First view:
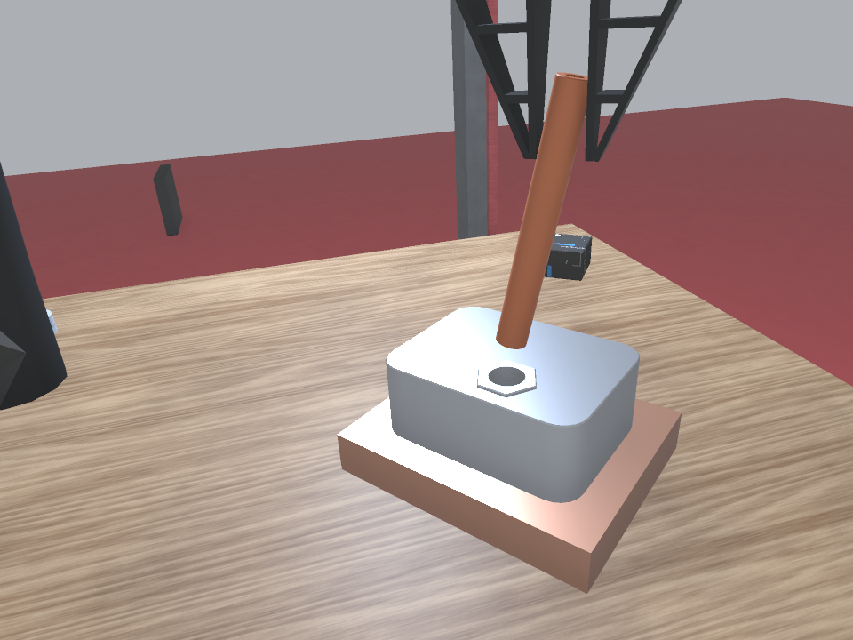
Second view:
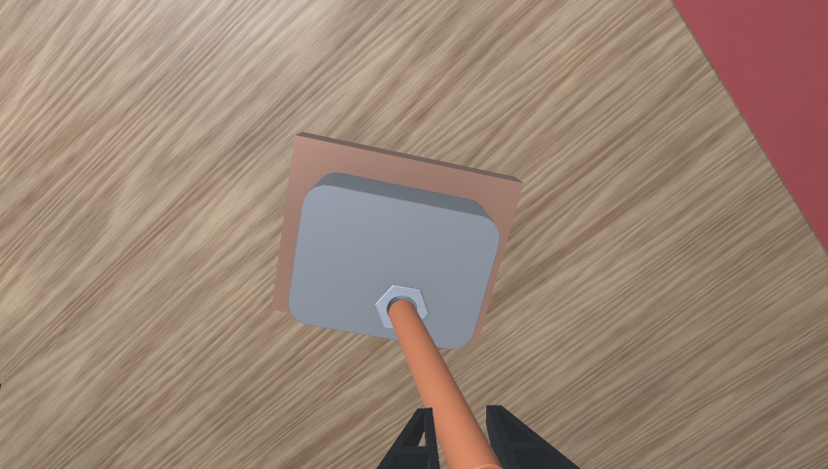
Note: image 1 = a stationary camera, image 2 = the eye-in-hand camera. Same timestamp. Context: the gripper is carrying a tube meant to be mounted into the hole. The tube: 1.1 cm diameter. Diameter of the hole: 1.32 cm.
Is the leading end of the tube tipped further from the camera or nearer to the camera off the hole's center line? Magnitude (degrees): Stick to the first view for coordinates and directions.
Further, 2°
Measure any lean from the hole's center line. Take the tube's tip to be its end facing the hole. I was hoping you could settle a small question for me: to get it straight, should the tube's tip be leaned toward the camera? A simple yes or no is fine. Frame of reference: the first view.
Yes
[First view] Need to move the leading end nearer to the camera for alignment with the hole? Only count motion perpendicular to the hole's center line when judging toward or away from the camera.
Yes
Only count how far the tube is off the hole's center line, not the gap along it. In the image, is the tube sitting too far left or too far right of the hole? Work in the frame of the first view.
Right
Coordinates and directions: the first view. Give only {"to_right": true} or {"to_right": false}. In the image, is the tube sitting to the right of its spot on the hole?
{"to_right": true}
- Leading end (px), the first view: (511, 340)
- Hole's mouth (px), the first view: (506, 376)
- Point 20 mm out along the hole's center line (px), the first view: (507, 325)
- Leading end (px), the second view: (402, 312)
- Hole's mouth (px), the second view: (402, 309)
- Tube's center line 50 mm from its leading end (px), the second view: (436, 384)
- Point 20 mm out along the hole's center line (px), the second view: (402, 333)
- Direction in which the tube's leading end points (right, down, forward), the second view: [-0.23, -0.27, 0.94]
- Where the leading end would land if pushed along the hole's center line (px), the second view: (401, 299)
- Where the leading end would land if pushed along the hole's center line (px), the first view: (510, 369)
